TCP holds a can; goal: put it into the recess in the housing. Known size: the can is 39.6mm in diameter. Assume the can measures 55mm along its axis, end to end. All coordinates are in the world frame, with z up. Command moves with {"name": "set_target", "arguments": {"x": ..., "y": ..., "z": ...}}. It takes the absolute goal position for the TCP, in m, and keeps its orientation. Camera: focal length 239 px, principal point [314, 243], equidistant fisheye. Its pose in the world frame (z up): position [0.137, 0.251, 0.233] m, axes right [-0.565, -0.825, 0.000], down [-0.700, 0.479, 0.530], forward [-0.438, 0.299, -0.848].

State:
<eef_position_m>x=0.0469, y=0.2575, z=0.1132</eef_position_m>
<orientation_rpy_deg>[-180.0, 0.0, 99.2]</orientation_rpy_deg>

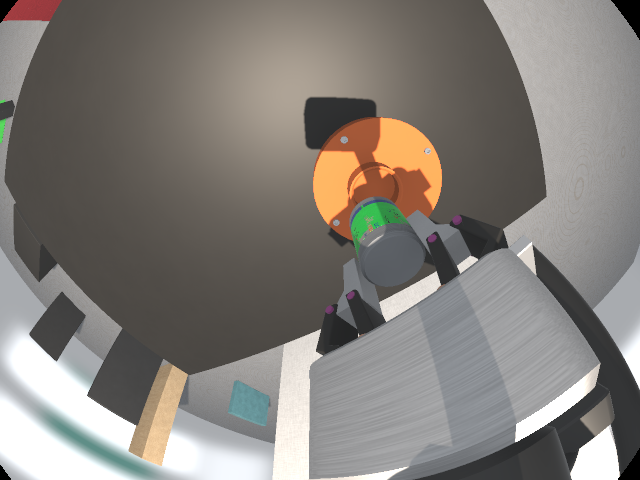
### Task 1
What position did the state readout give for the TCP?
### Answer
x=0.0469, y=0.2575, z=0.1132
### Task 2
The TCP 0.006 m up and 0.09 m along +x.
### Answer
{"name": "set_target", "arguments": {"x": 0.1369, "y": 0.2575, "z": 0.1192}}
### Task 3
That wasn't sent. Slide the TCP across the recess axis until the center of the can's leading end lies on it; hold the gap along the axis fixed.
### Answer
{"name": "set_target", "arguments": {"x": 0.0498, "y": 0.2447, "z": 0.1132}}
